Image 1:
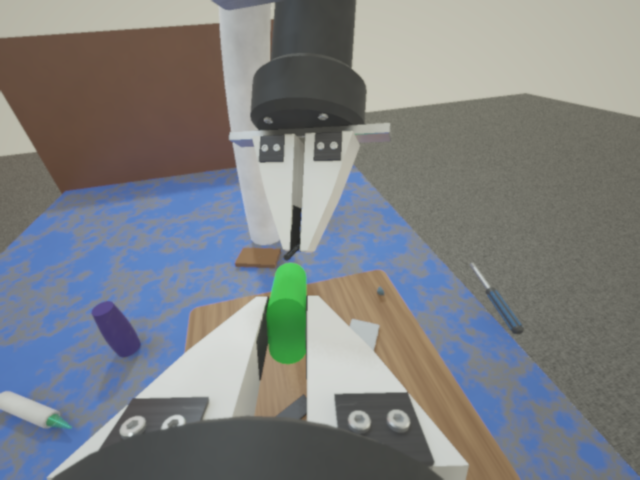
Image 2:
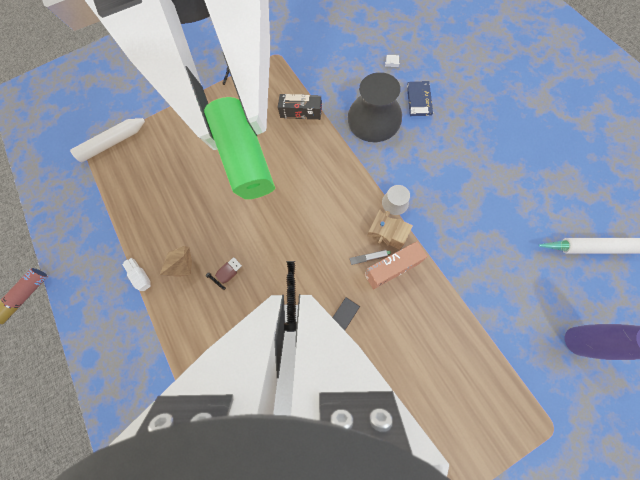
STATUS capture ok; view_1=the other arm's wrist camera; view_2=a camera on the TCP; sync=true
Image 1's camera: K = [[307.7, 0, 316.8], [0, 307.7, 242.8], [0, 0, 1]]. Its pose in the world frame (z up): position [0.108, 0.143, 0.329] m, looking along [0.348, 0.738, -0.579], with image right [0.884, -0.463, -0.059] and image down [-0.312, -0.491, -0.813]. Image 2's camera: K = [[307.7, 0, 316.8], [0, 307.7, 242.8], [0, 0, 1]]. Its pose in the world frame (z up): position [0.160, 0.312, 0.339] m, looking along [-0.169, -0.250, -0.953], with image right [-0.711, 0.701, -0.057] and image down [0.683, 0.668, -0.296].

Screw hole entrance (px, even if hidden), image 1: (289, 277)
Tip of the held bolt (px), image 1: (286, 257)
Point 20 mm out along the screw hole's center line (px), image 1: (291, 261)
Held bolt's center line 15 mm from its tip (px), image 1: (295, 248)
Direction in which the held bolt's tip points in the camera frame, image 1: [-0.30, 0.33, -0.89]
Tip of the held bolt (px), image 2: (290, 261)
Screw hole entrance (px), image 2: (253, 186)
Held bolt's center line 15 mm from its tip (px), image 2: (291, 298)
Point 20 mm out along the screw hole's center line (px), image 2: (270, 233)
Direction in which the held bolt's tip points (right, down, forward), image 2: [-0.01, -1.00, 0.04]
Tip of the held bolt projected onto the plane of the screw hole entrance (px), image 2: (263, 184)
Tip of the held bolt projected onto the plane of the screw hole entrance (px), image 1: (281, 283)
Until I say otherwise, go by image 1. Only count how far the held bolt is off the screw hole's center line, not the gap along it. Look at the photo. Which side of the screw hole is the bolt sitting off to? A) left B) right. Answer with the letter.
A
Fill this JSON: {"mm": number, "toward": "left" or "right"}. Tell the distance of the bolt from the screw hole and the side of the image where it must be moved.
{"mm": 3.0, "toward": "right"}
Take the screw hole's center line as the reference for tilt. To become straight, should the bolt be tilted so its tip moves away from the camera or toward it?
It should be tilted so its tip moves toward the camera.
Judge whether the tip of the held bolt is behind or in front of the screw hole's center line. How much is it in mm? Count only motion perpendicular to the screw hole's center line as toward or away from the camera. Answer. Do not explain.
3.6 mm behind
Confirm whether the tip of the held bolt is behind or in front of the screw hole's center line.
Behind
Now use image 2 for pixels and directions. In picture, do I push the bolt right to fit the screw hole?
No
